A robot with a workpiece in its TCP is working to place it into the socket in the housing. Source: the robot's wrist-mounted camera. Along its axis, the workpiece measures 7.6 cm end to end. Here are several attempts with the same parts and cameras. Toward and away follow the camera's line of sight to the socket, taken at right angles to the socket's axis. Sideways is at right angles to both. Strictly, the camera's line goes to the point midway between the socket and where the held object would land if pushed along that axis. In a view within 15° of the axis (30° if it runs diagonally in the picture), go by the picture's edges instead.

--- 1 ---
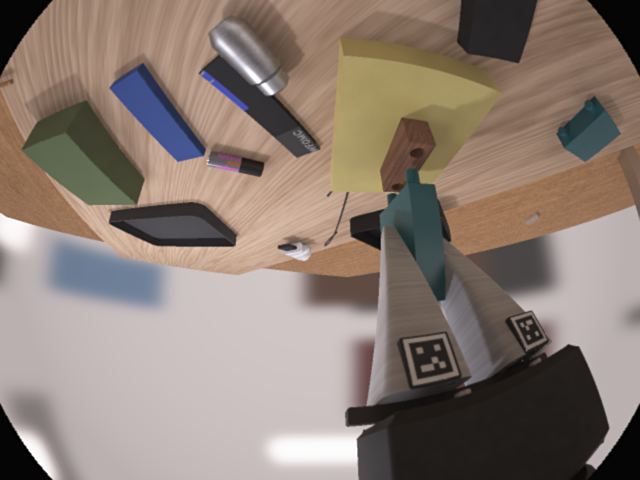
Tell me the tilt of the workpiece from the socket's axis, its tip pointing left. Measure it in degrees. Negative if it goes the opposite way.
-2
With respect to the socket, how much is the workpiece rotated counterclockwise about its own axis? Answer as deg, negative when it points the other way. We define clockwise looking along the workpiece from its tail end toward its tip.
0
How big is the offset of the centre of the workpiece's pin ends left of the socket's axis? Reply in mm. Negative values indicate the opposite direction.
5.6
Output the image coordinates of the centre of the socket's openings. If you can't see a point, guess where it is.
(406, 171)
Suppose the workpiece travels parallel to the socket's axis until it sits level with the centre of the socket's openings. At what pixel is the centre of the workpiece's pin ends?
(400, 180)
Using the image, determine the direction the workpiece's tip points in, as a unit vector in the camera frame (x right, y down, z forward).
[-0.01, -0.98, 0.17]

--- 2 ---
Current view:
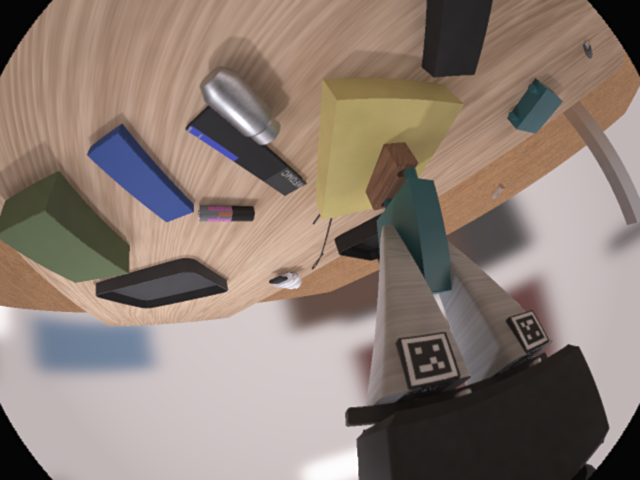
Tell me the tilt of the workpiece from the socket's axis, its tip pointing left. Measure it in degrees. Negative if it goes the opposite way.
-15
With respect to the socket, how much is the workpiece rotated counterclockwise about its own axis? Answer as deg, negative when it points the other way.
-1
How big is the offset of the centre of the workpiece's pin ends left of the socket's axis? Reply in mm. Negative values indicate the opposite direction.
-3.8
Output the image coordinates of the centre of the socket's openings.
(394, 189)
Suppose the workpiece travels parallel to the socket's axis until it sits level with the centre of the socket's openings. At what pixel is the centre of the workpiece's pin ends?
(397, 184)
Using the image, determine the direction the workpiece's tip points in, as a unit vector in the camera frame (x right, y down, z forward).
[-0.01, -0.95, 0.32]

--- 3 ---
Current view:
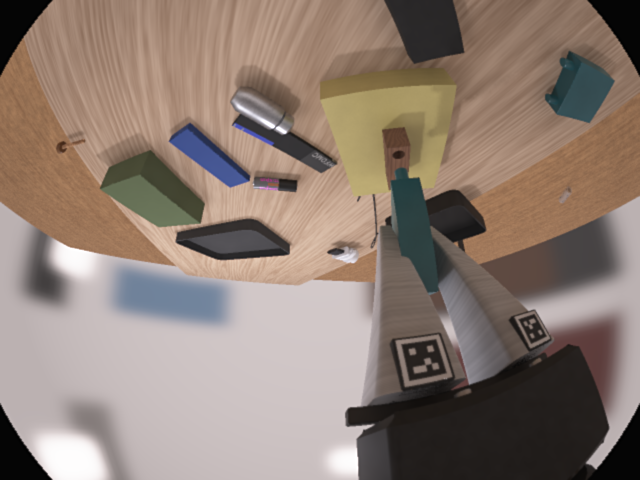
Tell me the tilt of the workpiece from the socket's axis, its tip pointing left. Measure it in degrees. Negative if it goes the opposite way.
0
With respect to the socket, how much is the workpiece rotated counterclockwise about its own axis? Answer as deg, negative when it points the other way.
1
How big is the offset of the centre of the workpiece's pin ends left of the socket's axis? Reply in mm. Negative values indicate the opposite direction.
1.3
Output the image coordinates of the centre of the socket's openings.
(398, 171)
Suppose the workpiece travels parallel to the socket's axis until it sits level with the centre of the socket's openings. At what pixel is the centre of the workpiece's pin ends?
(395, 162)
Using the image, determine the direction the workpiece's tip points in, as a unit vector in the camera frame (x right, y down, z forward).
[-0.01, -0.95, 0.32]

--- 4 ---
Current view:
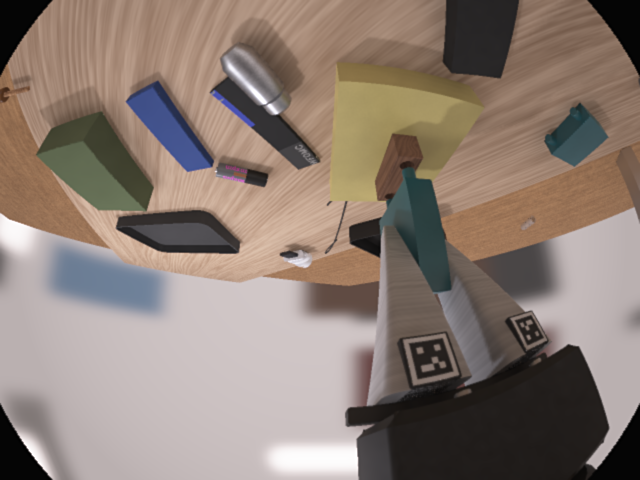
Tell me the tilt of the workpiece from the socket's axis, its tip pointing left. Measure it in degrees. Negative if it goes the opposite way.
0
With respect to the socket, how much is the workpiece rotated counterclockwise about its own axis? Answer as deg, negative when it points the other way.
0
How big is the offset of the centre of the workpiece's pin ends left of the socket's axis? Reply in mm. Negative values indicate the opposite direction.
0.0
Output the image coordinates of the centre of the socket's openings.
(397, 182)
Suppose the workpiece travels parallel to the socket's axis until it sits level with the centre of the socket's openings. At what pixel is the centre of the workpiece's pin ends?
(397, 182)
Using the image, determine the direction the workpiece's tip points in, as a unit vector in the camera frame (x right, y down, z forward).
[-0.01, -0.95, 0.32]

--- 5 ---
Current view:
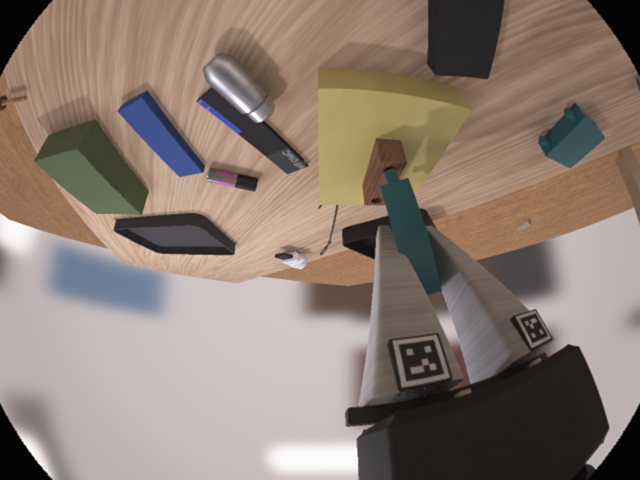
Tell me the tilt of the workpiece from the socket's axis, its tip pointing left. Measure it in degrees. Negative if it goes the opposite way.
8
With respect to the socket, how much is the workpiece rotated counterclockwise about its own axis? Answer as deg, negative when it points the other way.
23
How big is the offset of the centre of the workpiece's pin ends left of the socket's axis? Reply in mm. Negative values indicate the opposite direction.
-7.2
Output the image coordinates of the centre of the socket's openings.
(383, 187)
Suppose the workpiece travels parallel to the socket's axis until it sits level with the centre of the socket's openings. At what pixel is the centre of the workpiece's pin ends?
(392, 185)
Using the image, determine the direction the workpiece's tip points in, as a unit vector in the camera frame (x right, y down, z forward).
[-0.15, -0.94, 0.32]

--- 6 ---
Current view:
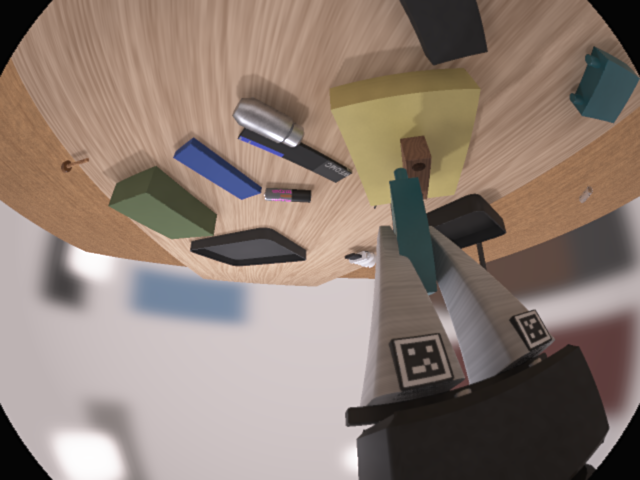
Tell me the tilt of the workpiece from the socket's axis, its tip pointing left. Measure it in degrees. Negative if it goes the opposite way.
0
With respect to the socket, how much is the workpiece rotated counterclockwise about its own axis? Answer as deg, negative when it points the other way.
-2
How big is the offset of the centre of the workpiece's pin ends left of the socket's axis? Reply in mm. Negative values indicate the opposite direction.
13.8
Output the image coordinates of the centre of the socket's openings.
(418, 182)
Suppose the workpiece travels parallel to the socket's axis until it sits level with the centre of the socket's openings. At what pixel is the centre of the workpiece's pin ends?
(399, 181)
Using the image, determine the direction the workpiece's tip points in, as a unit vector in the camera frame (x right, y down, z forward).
[-0.01, -0.95, 0.32]

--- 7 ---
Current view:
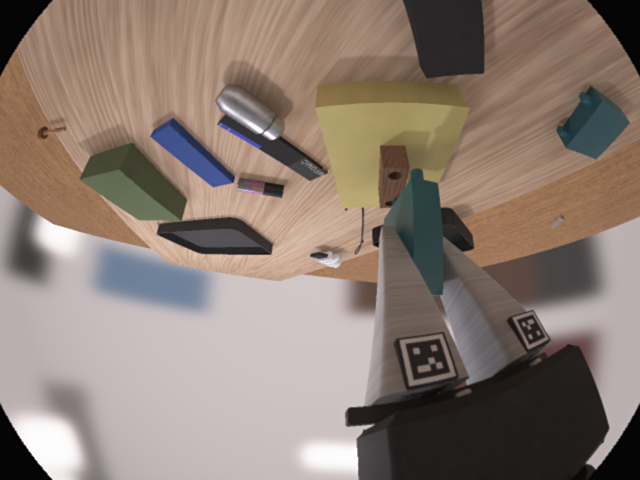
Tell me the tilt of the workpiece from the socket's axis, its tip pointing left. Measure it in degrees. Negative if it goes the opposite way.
-5
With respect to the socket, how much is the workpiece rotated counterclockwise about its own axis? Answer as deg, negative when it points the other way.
-11
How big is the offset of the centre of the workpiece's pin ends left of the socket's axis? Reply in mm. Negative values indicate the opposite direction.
-10.4
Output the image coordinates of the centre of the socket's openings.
(392, 191)
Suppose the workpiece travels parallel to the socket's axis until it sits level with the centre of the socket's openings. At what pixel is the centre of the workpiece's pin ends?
(406, 185)
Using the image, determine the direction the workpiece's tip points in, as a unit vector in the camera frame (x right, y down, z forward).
[0.13, -0.95, 0.29]

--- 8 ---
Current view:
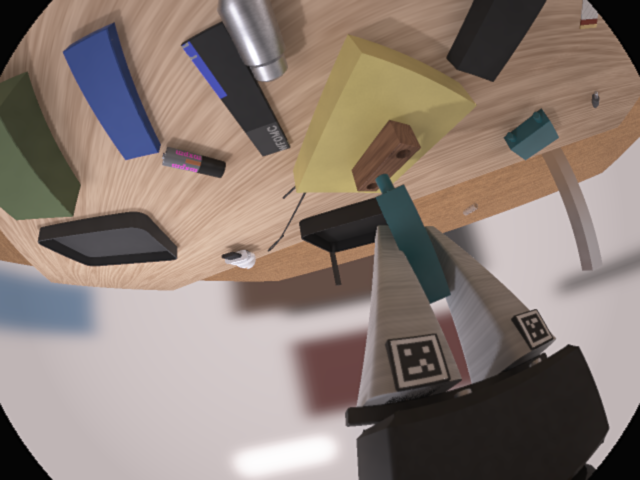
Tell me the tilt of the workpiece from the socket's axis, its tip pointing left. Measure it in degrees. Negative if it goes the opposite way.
8
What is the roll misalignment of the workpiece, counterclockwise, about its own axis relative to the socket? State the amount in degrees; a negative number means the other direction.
40
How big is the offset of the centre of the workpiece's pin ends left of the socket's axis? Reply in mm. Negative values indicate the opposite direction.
5.2
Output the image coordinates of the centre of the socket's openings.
(386, 171)
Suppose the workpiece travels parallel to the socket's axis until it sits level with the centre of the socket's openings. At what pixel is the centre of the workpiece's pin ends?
(380, 175)
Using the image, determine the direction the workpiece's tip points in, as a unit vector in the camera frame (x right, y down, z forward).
[-0.35, -0.91, 0.20]
